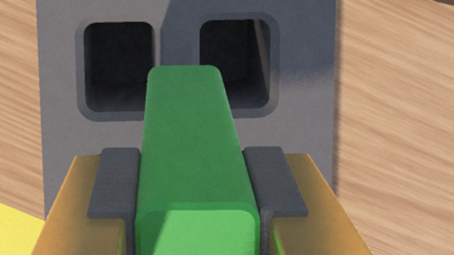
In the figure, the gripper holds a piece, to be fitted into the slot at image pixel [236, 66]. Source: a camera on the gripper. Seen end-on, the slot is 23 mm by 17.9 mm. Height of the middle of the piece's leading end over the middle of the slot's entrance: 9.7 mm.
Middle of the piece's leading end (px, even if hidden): (184, 109)
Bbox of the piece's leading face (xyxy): [151, 67, 217, 150]
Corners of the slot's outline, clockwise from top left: (199, 21), (272, 19), (271, 110), (200, 111)
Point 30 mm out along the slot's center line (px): (257, 91)
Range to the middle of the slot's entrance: 18.3 cm
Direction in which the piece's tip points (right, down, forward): [0.01, -0.23, 0.97]
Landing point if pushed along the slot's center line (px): (181, 100)
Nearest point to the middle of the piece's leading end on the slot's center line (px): (242, 73)
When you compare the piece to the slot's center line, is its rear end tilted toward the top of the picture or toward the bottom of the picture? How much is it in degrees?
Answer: 4° down
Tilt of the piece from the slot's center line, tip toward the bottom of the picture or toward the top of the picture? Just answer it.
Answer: Up
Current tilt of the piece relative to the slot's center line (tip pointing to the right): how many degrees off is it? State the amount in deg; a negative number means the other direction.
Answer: 3
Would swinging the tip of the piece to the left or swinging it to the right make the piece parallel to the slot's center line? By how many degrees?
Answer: 3° left
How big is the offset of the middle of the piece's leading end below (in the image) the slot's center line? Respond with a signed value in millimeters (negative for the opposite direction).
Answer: 8.7
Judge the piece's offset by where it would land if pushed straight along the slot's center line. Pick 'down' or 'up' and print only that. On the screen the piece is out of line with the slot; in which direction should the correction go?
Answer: up
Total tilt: 5°
